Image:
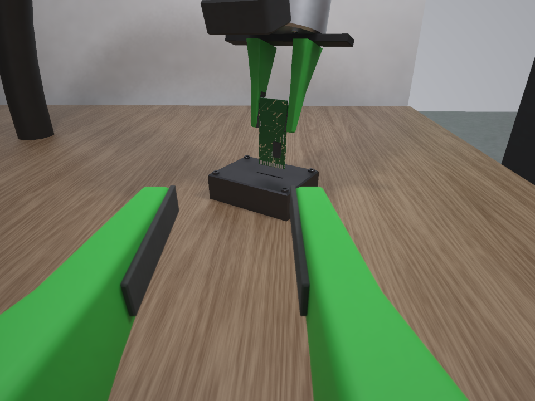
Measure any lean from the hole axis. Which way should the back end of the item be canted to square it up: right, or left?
It should be canted left.
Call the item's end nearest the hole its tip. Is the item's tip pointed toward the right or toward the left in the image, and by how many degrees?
Toward the left, 2°
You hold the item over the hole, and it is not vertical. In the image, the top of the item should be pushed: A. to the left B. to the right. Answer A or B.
A
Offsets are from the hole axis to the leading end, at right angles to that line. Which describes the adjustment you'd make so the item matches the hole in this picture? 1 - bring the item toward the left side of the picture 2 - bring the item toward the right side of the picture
1
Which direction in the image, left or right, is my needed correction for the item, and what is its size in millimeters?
Left, 2 mm
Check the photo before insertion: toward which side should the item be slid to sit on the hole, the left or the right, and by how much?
The left, 2 mm
